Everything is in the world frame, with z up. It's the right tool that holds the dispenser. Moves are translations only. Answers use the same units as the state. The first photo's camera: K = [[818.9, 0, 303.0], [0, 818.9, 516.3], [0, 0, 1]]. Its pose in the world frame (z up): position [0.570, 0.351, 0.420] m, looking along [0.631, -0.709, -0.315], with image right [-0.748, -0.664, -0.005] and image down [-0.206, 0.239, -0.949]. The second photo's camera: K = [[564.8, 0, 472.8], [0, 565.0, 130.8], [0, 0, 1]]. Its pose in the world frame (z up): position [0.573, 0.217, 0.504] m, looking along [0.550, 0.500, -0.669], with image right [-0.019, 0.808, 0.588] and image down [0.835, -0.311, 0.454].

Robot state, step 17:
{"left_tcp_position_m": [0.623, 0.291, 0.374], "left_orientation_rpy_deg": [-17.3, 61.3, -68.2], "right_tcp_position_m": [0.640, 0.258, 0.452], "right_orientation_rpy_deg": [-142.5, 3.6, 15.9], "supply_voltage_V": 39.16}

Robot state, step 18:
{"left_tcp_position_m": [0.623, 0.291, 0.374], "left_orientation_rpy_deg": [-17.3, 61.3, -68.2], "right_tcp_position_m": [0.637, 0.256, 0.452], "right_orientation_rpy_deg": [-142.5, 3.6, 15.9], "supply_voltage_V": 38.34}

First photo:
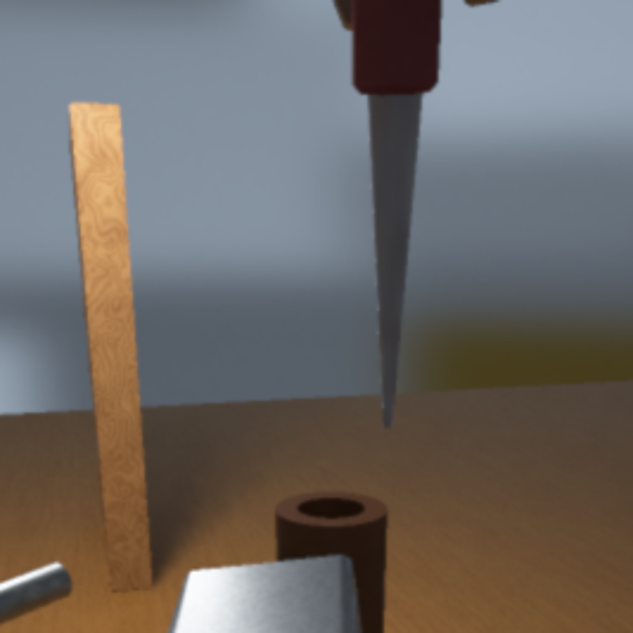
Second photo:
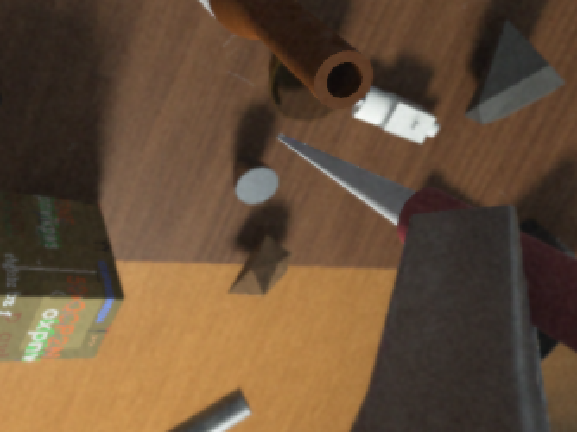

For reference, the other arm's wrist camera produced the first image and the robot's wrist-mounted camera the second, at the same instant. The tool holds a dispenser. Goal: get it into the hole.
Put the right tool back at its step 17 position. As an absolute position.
[0.640, 0.258, 0.452]
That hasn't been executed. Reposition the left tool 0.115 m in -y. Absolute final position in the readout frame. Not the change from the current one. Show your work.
Now at [0.623, 0.291, 0.374]
Move by [0.000, -0.115, 0.000]
x: 0.623 + 0.000 = 0.623
y: 0.291 - 0.115 = 0.176
z: 0.374 + 0.000 = 0.374
=> [0.623, 0.176, 0.374]
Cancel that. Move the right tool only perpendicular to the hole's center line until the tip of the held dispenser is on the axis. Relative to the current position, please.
[-0.005, 0.020, 0.000]
